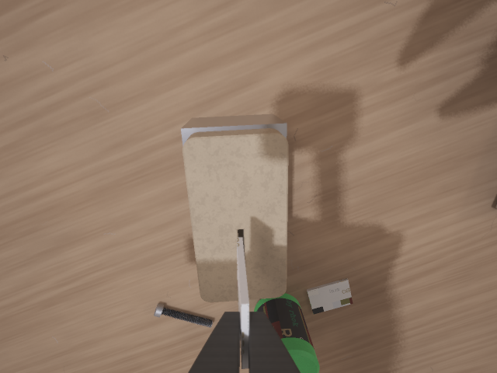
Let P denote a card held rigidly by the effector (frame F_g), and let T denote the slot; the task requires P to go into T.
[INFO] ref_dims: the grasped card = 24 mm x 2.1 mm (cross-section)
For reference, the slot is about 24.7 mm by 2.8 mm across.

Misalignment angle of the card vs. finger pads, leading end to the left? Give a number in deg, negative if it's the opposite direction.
4
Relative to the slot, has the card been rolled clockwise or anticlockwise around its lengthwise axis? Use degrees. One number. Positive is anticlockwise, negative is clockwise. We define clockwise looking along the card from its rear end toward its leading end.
-2
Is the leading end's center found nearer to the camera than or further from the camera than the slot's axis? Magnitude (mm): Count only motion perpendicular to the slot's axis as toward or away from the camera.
12.1 mm nearer
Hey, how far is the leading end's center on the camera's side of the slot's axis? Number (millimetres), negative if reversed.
12.1
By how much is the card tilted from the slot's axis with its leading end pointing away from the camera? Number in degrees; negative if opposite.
-1
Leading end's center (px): [239, 264]
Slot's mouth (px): [241, 252]
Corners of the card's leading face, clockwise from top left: [236, 237], [242, 236], [242, 289], [237, 289]
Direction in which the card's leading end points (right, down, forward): [-0.06, -0.37, 0.93]
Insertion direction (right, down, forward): [-0.06, -0.35, 0.94]
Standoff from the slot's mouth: 25.9 mm
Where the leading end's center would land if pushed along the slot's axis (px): [237, 230]
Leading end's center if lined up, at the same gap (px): [245, 290]
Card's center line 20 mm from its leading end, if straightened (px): [242, 303]
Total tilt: 1 degree
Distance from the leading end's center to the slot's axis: 12.2 mm
